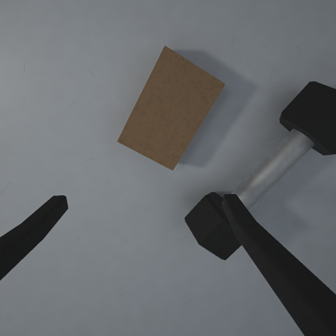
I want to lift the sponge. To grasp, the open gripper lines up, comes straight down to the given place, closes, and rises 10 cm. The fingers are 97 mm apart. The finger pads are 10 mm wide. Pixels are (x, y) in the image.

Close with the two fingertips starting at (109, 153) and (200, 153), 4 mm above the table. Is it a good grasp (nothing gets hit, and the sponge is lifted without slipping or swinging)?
No
